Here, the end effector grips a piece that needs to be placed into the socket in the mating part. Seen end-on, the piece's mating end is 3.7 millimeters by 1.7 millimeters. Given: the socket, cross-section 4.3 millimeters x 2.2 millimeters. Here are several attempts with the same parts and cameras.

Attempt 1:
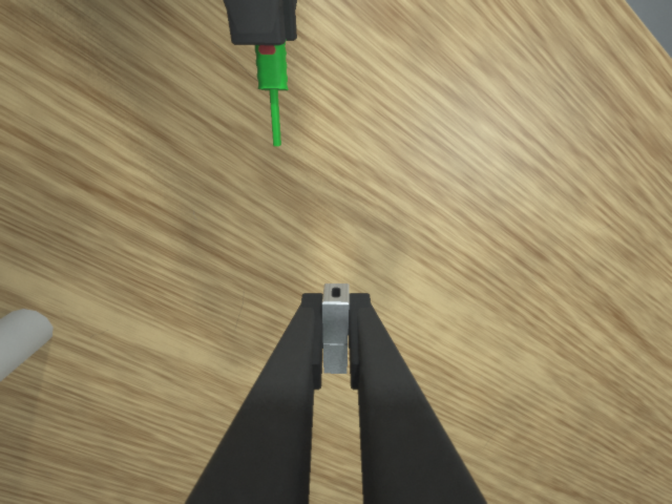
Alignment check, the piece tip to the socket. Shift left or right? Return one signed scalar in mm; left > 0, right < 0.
-14
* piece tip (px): [277, 145]
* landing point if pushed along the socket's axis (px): [286, 255]

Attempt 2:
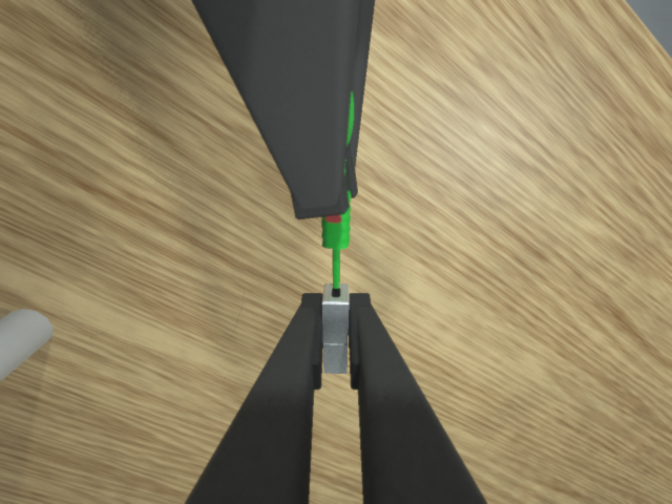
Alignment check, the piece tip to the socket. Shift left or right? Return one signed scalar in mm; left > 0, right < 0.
0
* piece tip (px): [336, 284]
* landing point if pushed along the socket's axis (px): [336, 285]

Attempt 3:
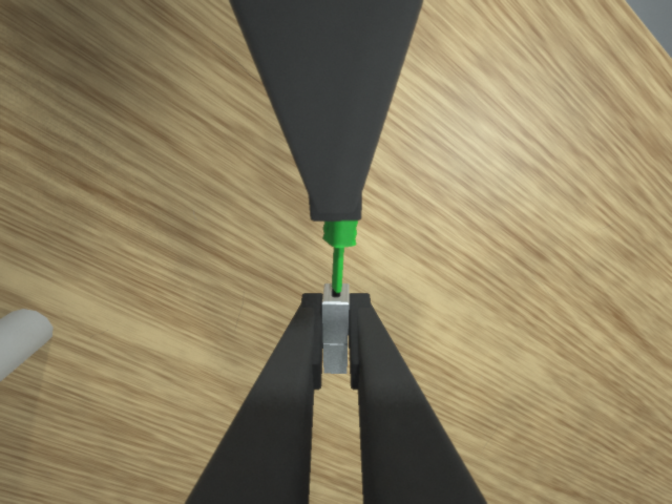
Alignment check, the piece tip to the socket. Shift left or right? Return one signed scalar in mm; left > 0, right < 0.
0
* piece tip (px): [336, 289]
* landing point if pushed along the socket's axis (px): [336, 295]

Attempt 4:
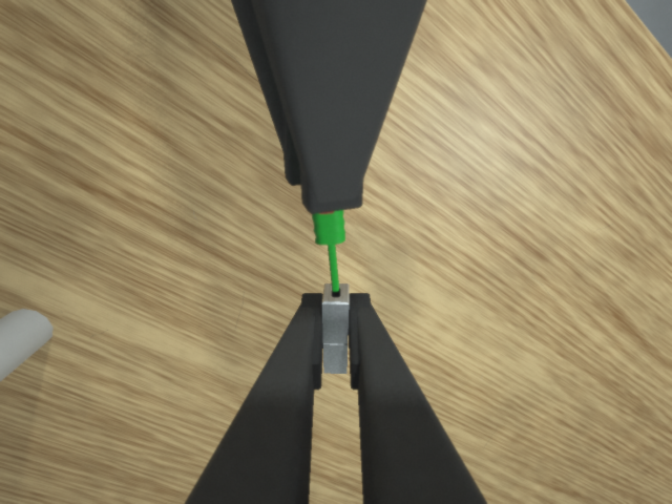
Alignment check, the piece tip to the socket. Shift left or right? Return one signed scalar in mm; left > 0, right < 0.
0
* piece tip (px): [335, 287]
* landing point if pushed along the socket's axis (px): [335, 305]

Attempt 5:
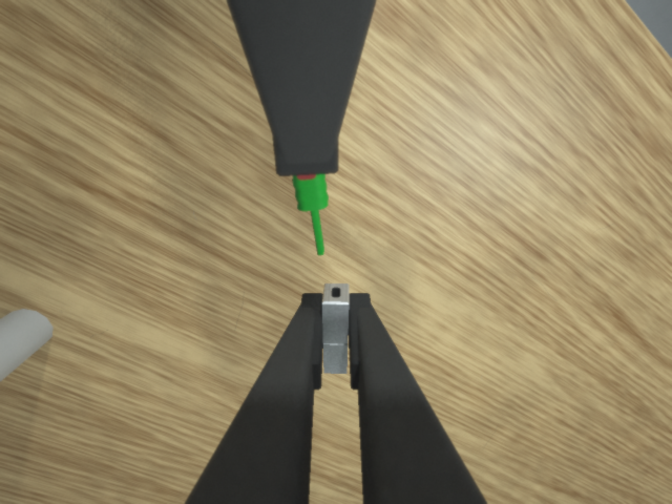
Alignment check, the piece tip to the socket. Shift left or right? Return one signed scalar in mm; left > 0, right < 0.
-4
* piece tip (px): [321, 251]
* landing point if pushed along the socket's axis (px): [322, 294]

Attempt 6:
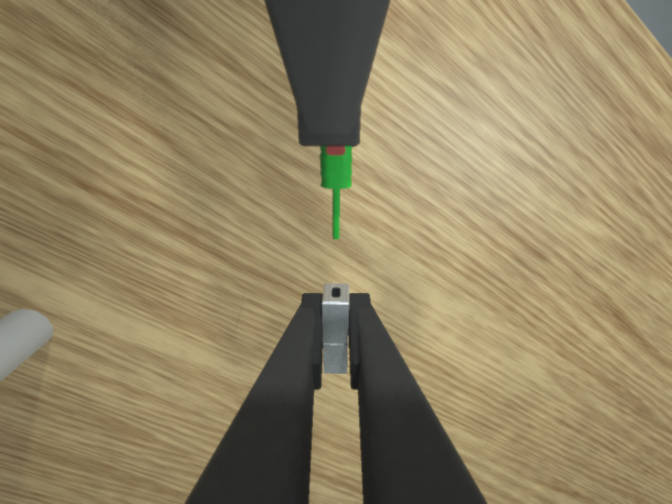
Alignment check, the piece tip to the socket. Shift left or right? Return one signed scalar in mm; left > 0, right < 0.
0
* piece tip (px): [336, 236]
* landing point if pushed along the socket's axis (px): [336, 292]
